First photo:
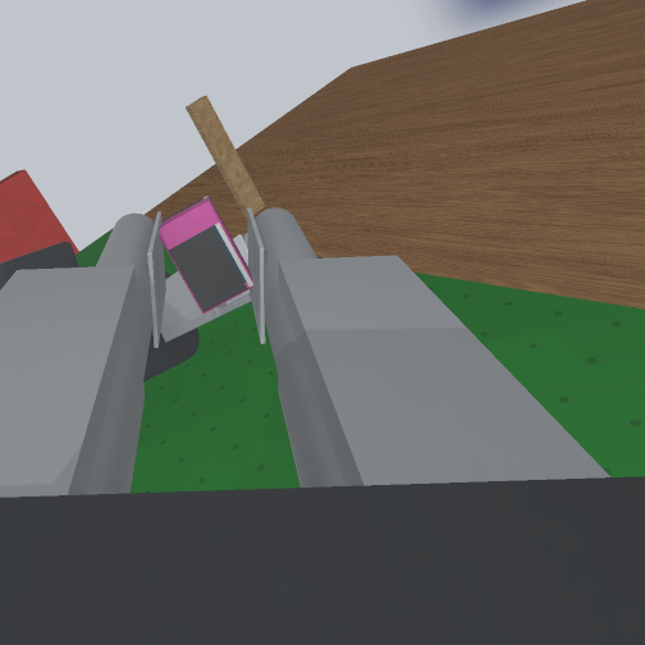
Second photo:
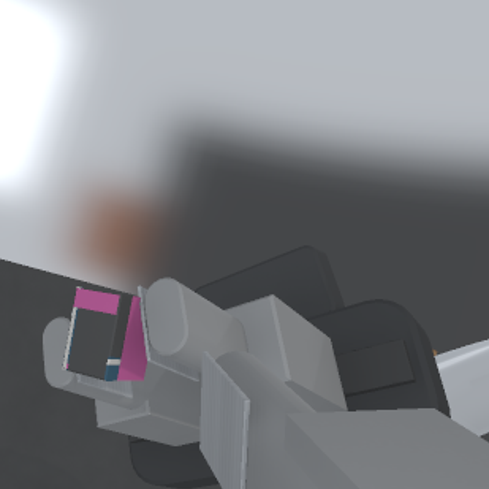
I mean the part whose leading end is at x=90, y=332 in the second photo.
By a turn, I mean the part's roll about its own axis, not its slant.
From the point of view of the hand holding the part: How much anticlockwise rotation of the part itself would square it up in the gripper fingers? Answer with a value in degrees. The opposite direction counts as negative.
-26.8
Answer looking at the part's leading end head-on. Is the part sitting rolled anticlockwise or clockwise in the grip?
clockwise
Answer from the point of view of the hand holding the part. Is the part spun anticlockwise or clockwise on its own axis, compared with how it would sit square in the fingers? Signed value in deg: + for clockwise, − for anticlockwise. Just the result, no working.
-26.8
